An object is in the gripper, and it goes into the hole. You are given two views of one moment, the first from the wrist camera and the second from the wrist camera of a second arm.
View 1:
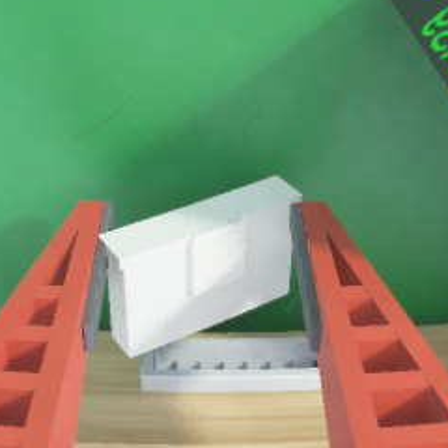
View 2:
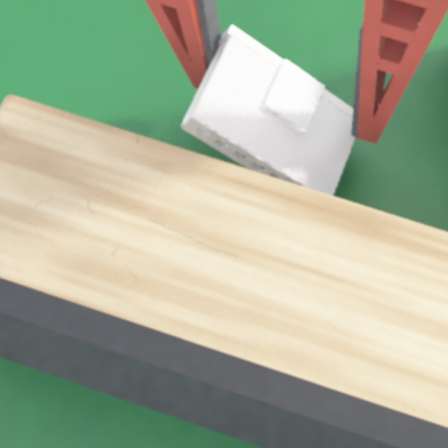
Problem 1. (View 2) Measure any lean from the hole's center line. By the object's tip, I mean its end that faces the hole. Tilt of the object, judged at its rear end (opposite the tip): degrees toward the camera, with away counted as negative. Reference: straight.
2.3°

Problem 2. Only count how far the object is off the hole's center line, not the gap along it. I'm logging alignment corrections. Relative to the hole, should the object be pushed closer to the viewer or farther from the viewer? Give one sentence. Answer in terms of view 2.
It should be pushed closer to the viewer.

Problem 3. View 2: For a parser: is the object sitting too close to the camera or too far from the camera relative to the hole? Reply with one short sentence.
It is too far from the camera.

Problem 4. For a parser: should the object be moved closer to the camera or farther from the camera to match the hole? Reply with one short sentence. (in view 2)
It should be moved closer to the camera.

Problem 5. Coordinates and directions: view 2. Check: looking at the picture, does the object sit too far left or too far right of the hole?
Too far left

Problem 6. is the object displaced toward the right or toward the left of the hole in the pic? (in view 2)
toward the left

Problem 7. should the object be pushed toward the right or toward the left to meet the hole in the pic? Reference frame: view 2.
toward the right
